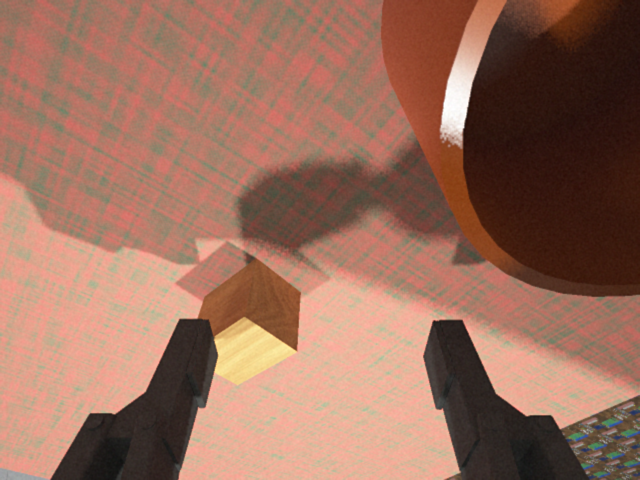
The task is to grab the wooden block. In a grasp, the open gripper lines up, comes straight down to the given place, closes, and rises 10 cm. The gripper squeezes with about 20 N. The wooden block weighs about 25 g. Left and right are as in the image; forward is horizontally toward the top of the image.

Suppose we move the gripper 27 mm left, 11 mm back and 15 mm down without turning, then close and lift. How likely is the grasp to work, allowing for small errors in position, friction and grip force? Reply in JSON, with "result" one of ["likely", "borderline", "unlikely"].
{"result": "likely"}

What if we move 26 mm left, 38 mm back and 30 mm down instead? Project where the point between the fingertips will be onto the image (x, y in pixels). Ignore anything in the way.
[270, 336]

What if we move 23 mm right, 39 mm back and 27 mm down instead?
[367, 343]
